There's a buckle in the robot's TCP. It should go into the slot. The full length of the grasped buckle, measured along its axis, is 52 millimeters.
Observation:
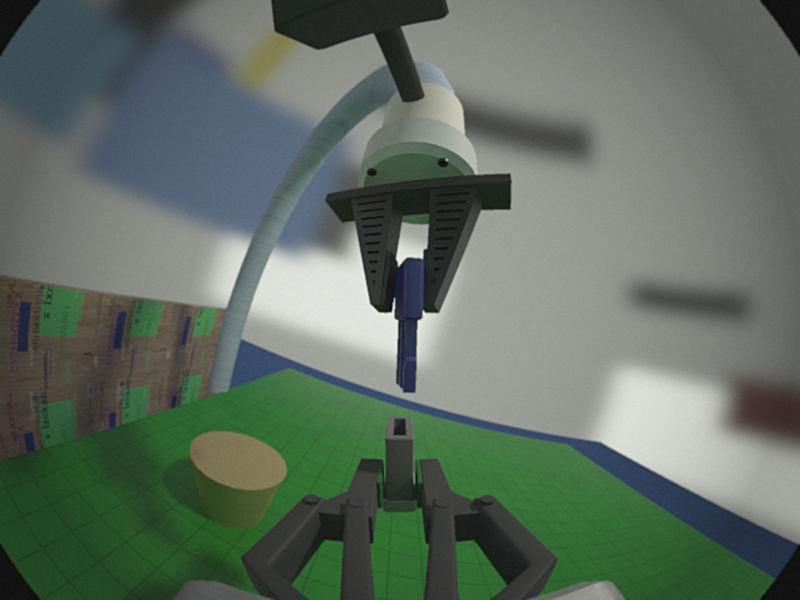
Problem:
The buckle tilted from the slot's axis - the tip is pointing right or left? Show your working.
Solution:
Tip at [405, 387]
50 mm back along its center line: [408, 267]
If it were straight, that would be at [405, 267]
The difference has a component of 3.2 px right
At about 2.4 px/mm, that's 3.2 / 2.4 = 1.3 mm
Its tail end leans asin(1.3 / 50) = 1° that way, so its tip points left
So: left

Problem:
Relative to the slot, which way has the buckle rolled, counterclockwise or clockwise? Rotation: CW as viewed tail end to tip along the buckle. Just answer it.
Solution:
counterclockwise

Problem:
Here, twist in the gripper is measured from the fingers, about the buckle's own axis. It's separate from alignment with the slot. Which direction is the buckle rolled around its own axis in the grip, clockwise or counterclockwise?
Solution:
counterclockwise

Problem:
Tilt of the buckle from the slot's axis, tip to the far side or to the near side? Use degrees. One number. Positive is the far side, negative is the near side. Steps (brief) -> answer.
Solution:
If it were straight, the buckle would be seen about 77° from end-on
It's seen about 78° from end-on
Its tail end leans 78 - 77 = 1° to the far side, so its tip points to the near side
So: -1
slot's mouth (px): [399, 426]
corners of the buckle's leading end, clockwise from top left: [395, 383], [406, 383], [415, 392], [403, 393]
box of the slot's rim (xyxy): [392, 418, 406, 435]
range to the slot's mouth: 12.7 cm
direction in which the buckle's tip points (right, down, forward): [-0.03, 1.00, -0.09]
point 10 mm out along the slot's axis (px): [399, 404]
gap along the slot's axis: 17.2 mm
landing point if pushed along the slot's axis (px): [404, 426]
